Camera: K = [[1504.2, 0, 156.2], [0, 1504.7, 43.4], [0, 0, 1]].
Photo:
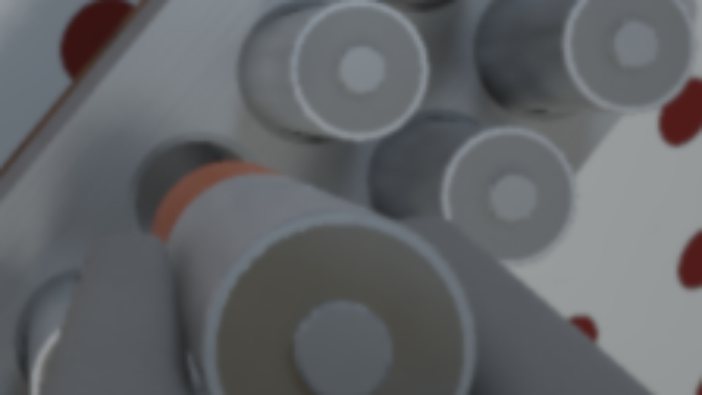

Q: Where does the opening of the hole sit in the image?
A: (199, 205)
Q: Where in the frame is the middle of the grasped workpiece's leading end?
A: (233, 245)
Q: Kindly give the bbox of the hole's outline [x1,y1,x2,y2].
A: [136, 140, 262, 269]
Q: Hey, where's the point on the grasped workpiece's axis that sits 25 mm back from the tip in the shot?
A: (262, 273)
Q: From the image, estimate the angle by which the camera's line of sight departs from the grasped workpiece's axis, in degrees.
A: 9
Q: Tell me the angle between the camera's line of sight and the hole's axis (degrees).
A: 9
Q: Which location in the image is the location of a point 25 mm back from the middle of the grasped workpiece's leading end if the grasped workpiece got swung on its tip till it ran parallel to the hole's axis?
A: (274, 274)
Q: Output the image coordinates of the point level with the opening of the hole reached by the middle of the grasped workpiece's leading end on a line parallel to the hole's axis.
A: (171, 202)
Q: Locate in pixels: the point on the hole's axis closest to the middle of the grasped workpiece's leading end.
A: (271, 248)
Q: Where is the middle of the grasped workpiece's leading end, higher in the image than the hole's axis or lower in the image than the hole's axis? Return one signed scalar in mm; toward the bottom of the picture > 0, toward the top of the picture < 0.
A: -0.4
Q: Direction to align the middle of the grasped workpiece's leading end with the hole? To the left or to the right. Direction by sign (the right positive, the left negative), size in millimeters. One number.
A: +4.2
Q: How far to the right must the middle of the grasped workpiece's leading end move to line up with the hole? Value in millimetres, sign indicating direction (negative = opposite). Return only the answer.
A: +4.2
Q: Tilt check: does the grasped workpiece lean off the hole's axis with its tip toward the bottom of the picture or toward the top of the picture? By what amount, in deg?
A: 0°
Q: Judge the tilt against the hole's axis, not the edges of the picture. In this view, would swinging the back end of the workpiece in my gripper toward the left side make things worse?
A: Yes
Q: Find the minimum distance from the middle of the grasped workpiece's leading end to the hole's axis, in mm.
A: 4.2
